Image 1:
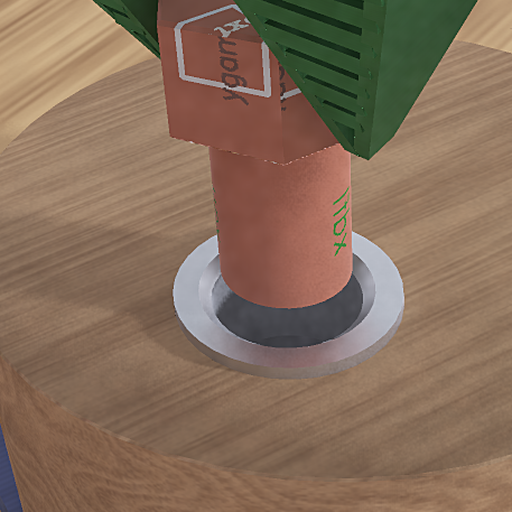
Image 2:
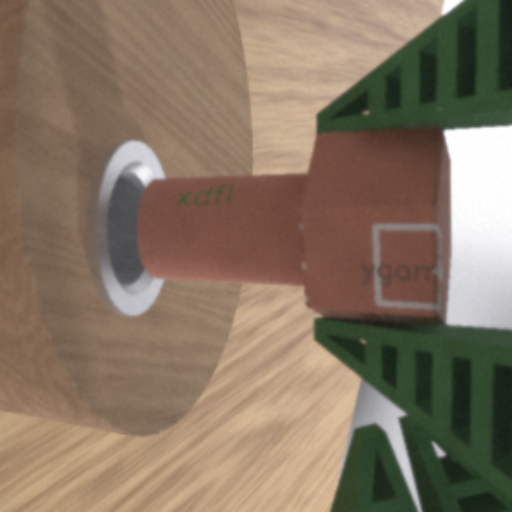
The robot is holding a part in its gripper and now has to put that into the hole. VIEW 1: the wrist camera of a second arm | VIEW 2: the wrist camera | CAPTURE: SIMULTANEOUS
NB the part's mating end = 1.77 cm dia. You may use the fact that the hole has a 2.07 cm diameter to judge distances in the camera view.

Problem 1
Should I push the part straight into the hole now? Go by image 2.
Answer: Yes. It's lined up and straight, so push it straight in.
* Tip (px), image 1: (285, 264)
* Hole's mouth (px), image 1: (285, 286)
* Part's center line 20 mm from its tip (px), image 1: (278, 143)
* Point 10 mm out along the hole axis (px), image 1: (281, 229)
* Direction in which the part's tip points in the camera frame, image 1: [0.17, 0.85, 0.50]
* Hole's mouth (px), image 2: (137, 228)
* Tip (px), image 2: (158, 228)
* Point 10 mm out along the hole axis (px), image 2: (192, 228)
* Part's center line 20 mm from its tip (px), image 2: (277, 229)
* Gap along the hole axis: 3.8 mm
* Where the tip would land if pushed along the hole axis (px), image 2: (138, 228)
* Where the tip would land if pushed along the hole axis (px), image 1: (286, 286)
